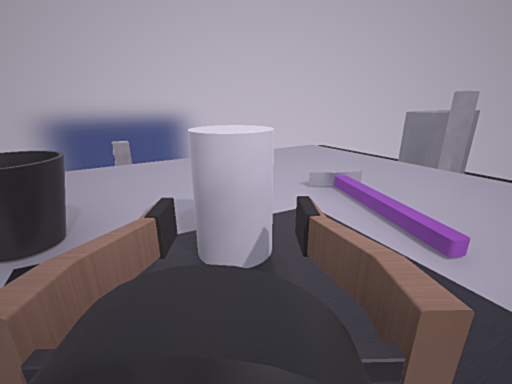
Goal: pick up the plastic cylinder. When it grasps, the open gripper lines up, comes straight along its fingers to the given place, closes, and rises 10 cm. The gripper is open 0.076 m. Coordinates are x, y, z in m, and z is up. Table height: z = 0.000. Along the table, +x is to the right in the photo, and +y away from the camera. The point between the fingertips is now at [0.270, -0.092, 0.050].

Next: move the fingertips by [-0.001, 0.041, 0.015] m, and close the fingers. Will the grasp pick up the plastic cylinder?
Yes
